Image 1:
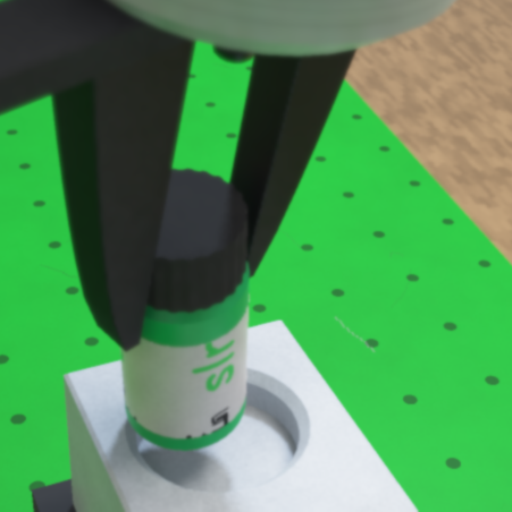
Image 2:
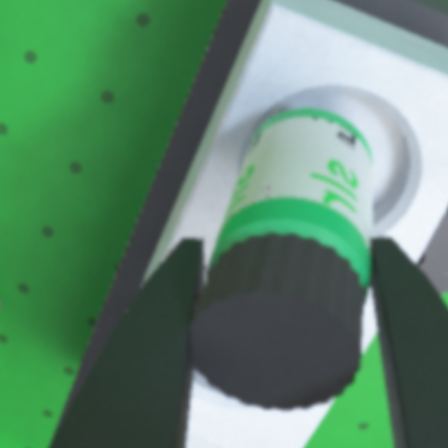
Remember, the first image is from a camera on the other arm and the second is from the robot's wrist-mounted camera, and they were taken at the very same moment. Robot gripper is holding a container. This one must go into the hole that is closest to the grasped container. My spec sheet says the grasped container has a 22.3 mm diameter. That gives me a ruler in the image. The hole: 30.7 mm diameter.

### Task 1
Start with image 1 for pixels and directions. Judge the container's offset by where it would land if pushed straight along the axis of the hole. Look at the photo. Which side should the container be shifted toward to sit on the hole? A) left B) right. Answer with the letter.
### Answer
B
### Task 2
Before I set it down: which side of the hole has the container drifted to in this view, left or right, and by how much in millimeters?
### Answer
Left, 6 millimeters
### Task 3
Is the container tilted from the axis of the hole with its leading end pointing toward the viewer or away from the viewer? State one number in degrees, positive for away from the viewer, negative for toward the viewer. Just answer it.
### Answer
10
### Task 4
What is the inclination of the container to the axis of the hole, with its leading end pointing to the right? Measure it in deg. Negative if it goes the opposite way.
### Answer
1
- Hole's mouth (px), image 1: (218, 424)
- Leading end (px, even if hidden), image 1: (185, 407)
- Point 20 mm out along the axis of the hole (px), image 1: (219, 341)
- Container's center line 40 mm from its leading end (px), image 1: (181, 256)
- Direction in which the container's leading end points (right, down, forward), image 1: [-0.04, 0.73, 0.68]
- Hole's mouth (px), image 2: (331, 173)
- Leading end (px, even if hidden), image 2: (310, 158)
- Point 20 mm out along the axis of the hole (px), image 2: (340, 222)
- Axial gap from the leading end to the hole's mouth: 4 mm
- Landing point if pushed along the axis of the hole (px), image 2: (309, 150)
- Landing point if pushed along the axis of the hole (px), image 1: (185, 423)
